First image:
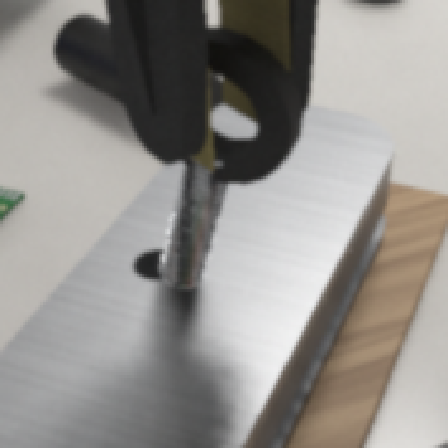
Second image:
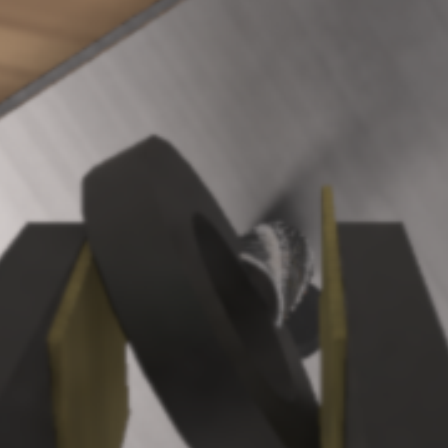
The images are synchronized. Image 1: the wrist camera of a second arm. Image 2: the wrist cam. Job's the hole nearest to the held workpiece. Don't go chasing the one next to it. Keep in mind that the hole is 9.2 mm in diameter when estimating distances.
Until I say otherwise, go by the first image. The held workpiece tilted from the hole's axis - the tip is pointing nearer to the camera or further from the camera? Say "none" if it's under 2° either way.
further
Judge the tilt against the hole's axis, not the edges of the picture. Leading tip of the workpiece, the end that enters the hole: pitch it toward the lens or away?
Toward the lens
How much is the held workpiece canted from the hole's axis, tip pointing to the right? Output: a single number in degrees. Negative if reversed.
-11
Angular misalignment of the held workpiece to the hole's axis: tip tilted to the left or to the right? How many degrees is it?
left, 11°
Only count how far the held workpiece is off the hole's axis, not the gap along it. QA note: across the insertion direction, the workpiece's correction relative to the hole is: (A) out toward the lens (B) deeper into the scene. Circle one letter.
B
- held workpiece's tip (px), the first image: (181, 274)
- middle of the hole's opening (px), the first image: (157, 264)
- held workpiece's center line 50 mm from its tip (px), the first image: (237, 51)
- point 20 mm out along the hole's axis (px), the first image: (151, 177)
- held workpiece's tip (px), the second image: (273, 263)
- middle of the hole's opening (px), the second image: (286, 320)
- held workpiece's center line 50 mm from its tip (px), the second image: (184, 350)
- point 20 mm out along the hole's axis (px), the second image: (288, 405)
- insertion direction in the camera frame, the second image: [-0.01, -0.32, 0.95]
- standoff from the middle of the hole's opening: 1.4 mm
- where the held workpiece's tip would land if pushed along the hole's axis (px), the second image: (273, 258)
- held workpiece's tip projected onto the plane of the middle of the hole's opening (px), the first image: (181, 279)
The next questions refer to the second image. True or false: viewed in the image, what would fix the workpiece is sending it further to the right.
True
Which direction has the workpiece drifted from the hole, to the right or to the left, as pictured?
It has drifted to the left.
